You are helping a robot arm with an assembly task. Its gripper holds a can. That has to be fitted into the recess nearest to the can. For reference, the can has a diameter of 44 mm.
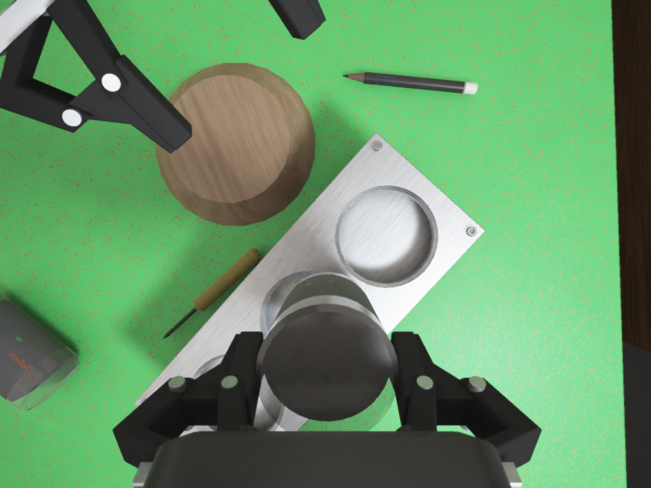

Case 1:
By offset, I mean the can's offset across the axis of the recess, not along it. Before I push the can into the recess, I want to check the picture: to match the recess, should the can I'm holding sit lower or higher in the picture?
lower

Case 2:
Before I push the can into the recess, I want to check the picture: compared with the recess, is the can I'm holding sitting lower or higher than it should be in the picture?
higher

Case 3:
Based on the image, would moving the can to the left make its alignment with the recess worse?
No

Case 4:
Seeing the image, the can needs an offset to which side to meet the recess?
The left

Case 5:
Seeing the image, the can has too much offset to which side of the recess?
The right

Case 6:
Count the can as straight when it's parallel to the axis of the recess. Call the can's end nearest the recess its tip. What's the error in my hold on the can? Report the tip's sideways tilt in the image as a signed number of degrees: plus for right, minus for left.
-2.5°

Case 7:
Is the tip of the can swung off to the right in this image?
No.
